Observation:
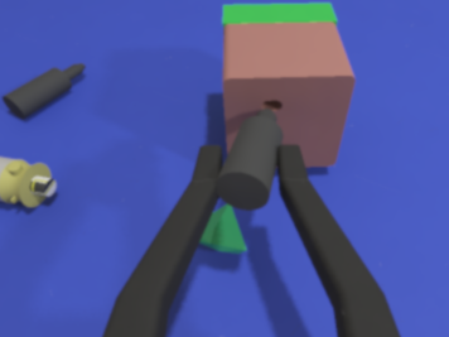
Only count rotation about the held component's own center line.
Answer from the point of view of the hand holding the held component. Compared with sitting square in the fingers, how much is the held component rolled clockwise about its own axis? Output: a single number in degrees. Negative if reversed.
13.2
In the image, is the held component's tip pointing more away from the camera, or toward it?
away
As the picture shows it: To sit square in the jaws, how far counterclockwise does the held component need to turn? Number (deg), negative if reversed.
13.2
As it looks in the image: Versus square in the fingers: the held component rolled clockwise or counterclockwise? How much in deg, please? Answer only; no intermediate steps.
13.2° clockwise
